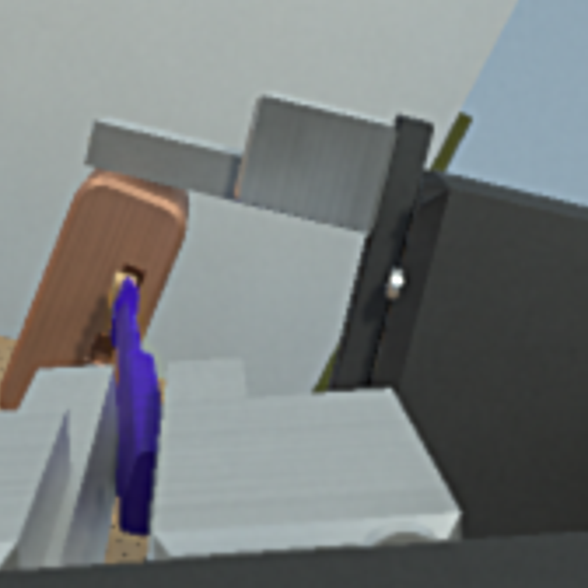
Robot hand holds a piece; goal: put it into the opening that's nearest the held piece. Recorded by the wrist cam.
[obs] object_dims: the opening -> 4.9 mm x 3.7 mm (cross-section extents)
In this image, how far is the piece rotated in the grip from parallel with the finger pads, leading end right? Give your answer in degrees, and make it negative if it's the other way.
-6

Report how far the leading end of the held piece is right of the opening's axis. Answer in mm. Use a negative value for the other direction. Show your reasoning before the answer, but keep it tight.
Leading end at (121, 286), opening at (130, 281)
Gap along the axis ≈ 5.2 mm
Pushed straight in, it lands at (124, 278)
Its miss has a component of 6.9 px left
Scale that way ≈ 6.05 px/mm
Offset = 6.9 / 6.05 = 1.1 mm
=> -1.1

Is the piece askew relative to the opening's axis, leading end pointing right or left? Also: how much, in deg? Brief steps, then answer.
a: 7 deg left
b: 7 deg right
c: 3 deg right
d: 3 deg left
Leading end at (121, 286)
50 mm back along its center line: (135, 406)
If it were straight, that would be at (82, 401)
The difference has a component of 52.5 px right
At about 8.9 px/mm, that's 52.5 / 8.9 = 5.9 mm
Its rear end leans asin(5.9 / 50) = 7° that way, so its leading end points left
=> a
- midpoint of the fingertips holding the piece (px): (144, 417)
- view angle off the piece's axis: 16 deg
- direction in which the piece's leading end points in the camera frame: [-0.16, -0.17, 0.97]
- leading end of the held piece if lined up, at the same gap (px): (127, 289)
